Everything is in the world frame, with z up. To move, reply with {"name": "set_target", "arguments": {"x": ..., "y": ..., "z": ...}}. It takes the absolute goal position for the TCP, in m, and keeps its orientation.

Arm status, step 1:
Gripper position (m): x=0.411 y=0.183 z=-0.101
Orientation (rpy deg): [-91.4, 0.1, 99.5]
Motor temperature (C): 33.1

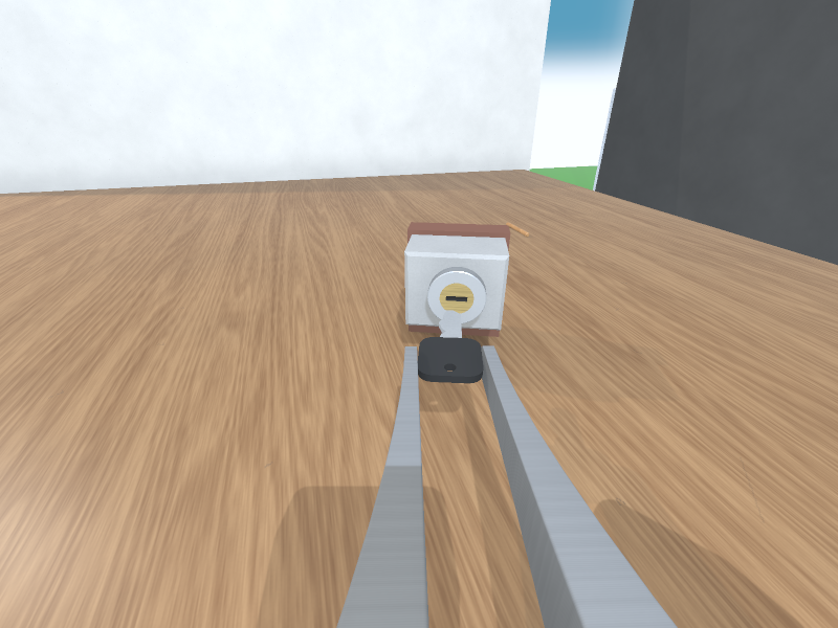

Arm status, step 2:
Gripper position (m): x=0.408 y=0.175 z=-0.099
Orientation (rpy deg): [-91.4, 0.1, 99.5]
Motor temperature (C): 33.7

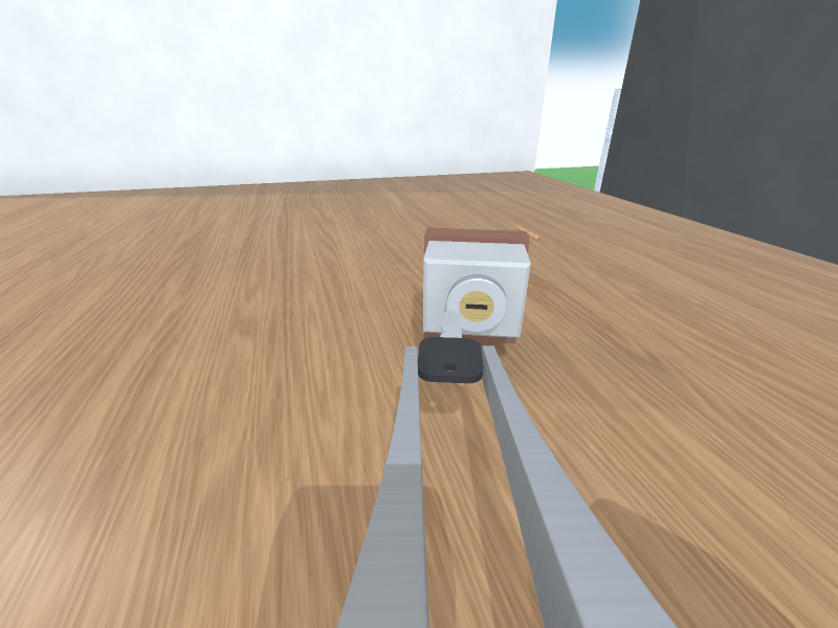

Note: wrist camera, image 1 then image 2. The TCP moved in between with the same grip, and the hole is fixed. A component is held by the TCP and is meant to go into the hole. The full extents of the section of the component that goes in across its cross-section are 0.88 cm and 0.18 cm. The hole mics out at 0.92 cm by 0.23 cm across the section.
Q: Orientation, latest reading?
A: [-91.4, 0.1, 99.5]
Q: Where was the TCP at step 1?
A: x=0.411 y=0.183 z=-0.101
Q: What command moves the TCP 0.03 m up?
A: {"name": "set_target", "arguments": {"x": 0.408, "y": 0.175, "z": -0.069}}
